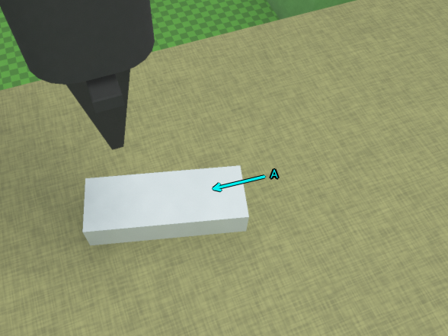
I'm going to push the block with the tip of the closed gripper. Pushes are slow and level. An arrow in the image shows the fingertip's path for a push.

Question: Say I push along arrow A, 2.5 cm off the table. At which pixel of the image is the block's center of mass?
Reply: [166, 204]

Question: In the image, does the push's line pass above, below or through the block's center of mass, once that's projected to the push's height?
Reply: Through it

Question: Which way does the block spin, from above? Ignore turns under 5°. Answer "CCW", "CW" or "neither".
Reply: neither
